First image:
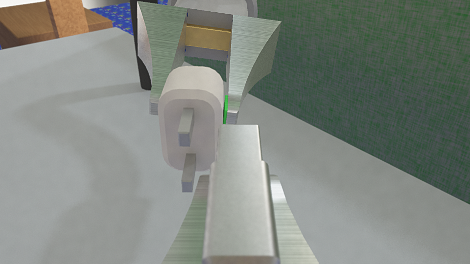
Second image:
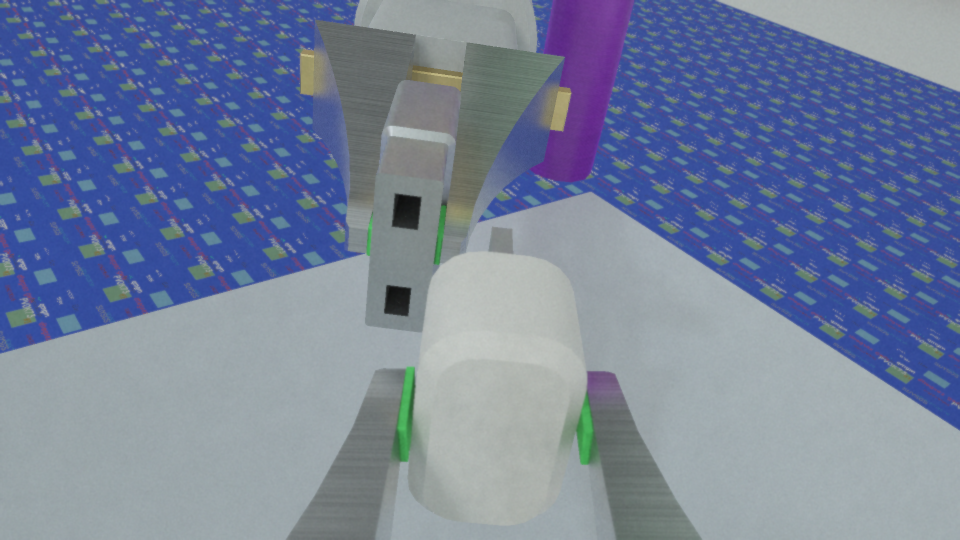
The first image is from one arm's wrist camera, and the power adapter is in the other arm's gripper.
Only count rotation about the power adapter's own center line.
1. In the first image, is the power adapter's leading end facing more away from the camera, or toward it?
toward

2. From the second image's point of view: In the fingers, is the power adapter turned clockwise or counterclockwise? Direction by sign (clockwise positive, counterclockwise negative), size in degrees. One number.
6

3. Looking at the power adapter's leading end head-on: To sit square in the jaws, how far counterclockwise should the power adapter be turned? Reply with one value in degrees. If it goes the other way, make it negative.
-6

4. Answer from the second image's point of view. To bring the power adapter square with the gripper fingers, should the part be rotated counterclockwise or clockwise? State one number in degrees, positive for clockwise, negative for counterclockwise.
-6
